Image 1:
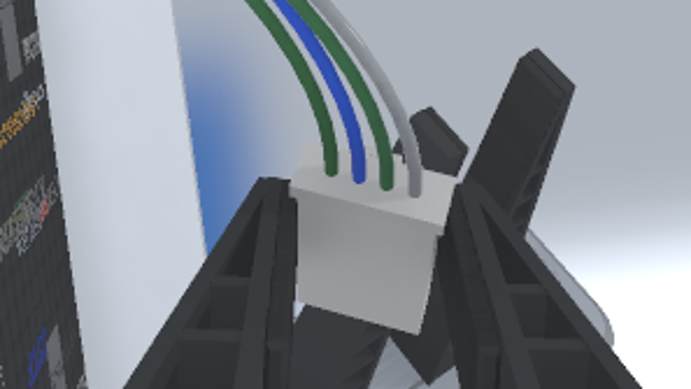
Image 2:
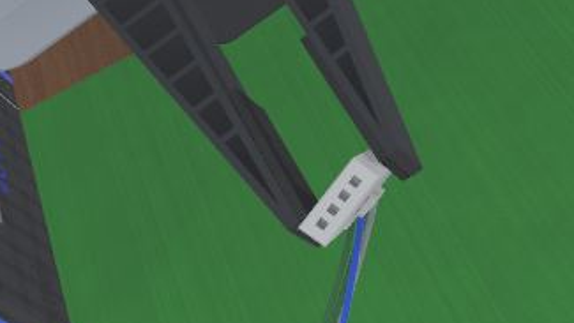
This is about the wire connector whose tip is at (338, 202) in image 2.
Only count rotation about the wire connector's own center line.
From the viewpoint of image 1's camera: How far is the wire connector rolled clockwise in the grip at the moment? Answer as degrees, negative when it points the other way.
+15
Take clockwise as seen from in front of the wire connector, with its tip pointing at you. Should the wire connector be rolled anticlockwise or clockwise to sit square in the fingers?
Clockwise
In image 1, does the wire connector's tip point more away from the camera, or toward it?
Away
